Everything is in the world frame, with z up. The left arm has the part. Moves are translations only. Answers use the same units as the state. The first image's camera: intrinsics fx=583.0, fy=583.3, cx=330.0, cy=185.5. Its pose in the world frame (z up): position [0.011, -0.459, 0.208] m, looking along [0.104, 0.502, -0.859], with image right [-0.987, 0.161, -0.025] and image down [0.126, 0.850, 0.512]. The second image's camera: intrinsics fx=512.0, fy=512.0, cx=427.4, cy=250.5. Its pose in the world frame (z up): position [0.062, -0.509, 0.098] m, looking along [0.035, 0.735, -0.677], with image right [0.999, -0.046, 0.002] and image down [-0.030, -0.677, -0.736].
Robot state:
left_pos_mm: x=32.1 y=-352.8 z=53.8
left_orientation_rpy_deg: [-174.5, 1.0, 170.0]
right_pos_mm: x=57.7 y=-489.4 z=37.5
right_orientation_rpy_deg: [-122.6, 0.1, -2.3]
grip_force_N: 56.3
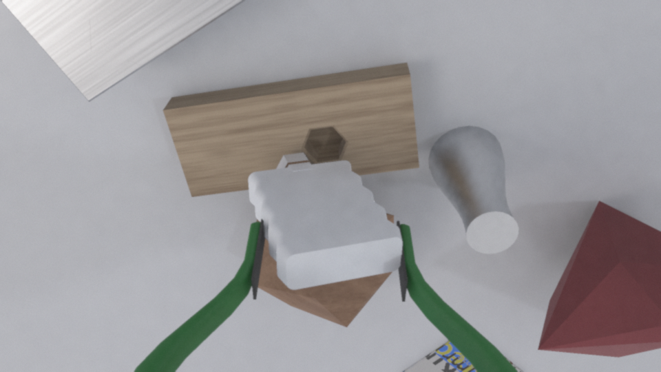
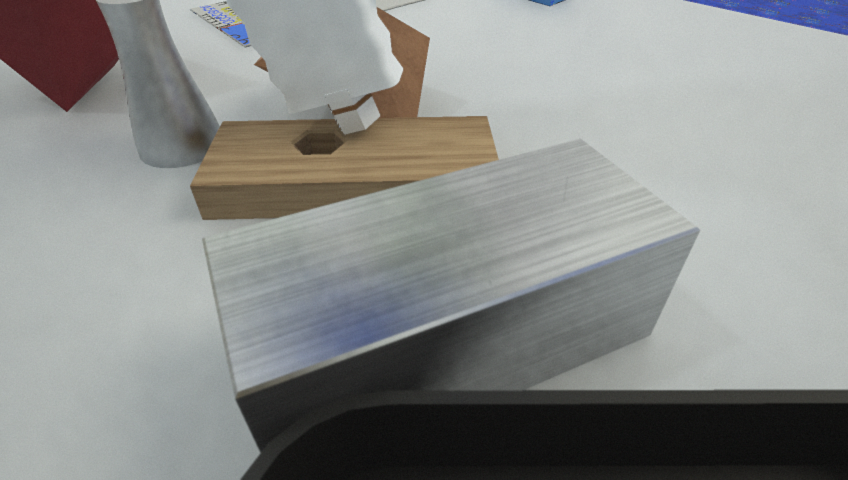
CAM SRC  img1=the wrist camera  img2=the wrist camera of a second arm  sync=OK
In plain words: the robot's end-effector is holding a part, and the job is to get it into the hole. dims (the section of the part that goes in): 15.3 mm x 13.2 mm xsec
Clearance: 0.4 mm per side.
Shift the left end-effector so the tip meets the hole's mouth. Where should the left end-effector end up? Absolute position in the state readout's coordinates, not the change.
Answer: x=19.1 y=-359.0 z=50.5
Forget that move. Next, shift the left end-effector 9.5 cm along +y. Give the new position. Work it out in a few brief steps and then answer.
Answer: Now at x=32.1 y=-352.8 z=53.8
Move by x=0.0 y=95.0 z=0.0
x: 32.1 + 0.0 = 32.1
y: -352.8 + 95.0 = -257.8
z: 53.8 + 0.0 = 53.8
Final answer: x=32.1 y=-257.8 z=53.8
